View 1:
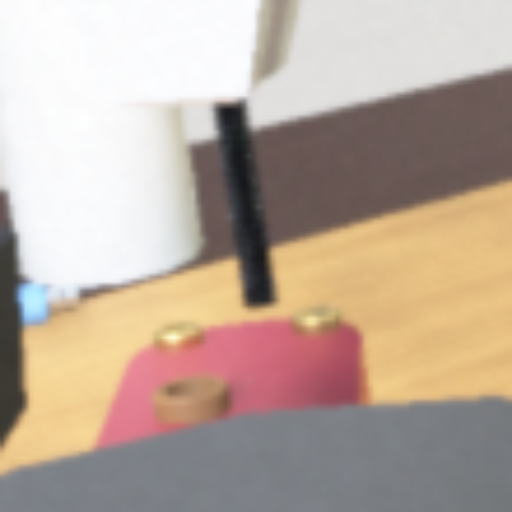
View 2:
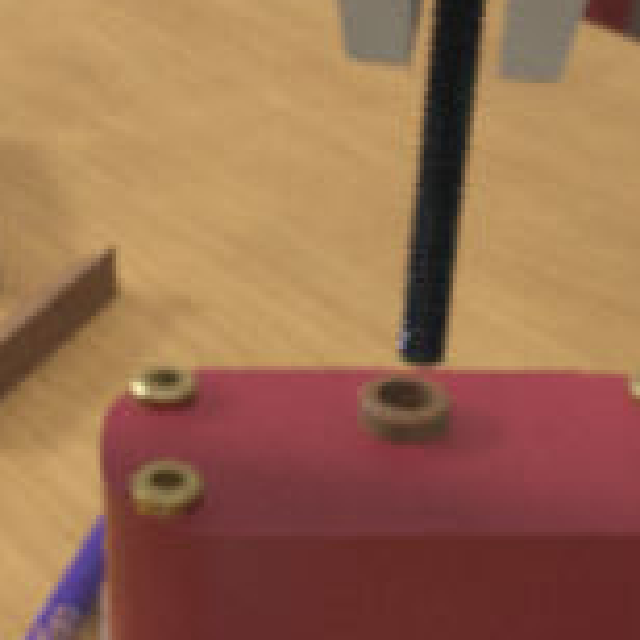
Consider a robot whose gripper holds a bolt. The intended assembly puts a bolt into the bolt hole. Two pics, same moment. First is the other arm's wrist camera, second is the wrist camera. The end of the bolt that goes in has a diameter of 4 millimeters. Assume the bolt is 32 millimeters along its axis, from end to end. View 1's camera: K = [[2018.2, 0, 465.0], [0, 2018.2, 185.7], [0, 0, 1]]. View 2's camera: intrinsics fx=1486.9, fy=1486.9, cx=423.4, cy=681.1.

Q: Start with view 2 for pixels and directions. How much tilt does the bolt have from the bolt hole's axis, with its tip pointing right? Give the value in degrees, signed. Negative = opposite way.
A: -1

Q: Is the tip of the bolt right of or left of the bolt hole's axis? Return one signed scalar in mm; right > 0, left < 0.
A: 0.9

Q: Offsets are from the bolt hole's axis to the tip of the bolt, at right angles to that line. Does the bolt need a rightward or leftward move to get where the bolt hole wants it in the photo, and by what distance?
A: Leftward, 0.9 mm

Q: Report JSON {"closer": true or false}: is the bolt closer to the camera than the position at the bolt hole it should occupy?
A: {"closer": true}
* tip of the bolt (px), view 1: (261, 304)
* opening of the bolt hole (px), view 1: (190, 387)
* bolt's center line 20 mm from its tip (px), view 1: (231, 119)
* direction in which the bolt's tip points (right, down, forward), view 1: [0.13, 0.97, 0.22]
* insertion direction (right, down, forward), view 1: [0.11, 0.97, 0.24]
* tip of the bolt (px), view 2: (421, 357)
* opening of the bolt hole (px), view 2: (406, 395)
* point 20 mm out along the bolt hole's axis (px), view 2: (427, 174)
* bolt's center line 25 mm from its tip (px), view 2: (456, 32)
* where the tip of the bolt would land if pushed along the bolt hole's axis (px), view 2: (412, 447)
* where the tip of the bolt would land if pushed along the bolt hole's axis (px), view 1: (271, 379)
